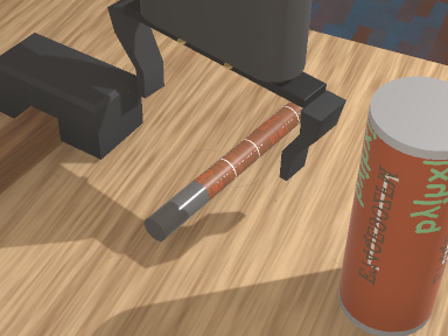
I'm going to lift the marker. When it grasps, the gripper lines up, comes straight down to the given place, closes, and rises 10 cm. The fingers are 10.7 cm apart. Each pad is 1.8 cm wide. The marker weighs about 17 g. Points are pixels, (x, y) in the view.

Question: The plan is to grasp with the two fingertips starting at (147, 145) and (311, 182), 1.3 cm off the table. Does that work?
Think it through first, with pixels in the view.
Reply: Way in: clear.
The fingers overlap it by 0.3 cm from their tips.
They meet a corner or a slope.
That's too steep for friction to hold.
Answer: No.
